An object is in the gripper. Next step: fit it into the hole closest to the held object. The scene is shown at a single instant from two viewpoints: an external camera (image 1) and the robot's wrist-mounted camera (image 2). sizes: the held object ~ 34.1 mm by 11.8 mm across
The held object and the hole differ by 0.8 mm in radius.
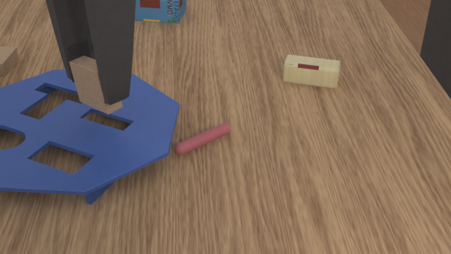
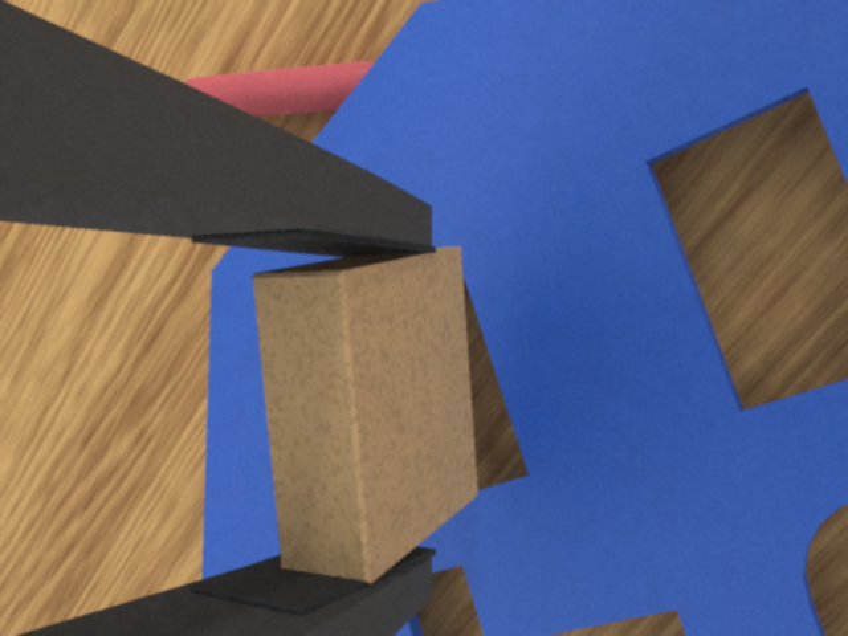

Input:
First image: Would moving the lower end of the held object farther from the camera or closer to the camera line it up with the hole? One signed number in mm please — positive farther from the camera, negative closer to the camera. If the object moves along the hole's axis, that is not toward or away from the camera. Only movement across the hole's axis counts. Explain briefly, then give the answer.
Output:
The first image: leading end at (101, 104), hole at (106, 119)
The second image: leading end at (431, 371), hole at (454, 374)
Let g be the gap along the axis, d the offset away from the first image's camera, and s the offset to the right in the first image
s ≈ -2.7 mm
In the first image it looks 10.0 mm out along the axis: 0.85 g + 0.53 d = 10.0
In the second image it looks -0.7 mm across the axis (down is positive): 0.78 d - 0.63 s = -0.7
Solving: g = 13.7 mm, d = -3.1 mm
Answer: 3.1
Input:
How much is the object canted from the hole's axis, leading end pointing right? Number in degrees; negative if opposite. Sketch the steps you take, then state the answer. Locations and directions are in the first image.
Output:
Leading end at (101, 104)
30 mm back along its center line: (90, 63)
If it were straight, that would be at (96, 64)
The difference has a component of 6.2 px left
At about 1.59 px/mm, that's 6.2 / 1.59 = 3.9 mm
Its rear end leans asin(3.9 / 30) = 7° that way, so its leading end points right
Answer: 7
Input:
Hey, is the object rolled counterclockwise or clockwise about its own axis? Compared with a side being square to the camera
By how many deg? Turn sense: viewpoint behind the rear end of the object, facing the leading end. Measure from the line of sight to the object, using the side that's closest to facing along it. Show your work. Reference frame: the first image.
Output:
Across its leading end, its midline runs from (94, 108) to (107, 101)
Square to the camera, that would run from (93, 106) to (109, 102)
So it's rolled about 27° counterclockwise
Answer: 27° counterclockwise
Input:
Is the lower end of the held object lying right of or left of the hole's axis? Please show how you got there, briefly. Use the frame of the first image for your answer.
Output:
Leading end at (101, 104), hole at (106, 119)
Gap along the axis ≈ 13.7 mm
Pushed straight in, it lands at (103, 122)
Its miss has a component of 4.0 px left
Scale that way ≈ 1.5 px/mm
Offset = 4.0 / 1.5 = 2.7 mm
Answer: left
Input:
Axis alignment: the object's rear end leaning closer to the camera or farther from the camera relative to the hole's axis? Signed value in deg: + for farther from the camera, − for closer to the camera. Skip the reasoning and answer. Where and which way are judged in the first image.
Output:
6
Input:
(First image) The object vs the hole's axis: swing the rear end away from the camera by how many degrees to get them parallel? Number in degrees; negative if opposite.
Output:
-6
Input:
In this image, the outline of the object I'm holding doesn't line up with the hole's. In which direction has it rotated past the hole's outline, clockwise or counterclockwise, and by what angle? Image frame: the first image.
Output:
Clockwise, 20°.
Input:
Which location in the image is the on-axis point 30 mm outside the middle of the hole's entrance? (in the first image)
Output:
(102, 80)
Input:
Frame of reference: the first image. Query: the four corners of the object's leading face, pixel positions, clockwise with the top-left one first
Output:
(81, 102), (94, 95), (121, 107), (108, 114)
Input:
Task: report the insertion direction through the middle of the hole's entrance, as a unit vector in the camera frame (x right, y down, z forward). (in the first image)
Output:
[-0.01, 0.84, 0.55]
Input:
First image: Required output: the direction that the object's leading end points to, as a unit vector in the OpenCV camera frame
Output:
[0.13, 0.87, 0.48]
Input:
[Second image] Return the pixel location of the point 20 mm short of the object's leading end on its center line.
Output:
(357, 406)
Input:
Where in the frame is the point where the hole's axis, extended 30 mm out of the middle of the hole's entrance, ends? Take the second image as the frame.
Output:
(339, 386)
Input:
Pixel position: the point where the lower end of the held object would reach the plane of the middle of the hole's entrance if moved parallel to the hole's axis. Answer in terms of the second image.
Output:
(476, 366)
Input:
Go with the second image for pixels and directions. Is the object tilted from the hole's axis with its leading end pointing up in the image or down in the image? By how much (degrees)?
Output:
9° up
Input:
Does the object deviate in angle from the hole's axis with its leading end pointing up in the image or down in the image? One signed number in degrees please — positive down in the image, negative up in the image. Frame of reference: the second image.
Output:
-9
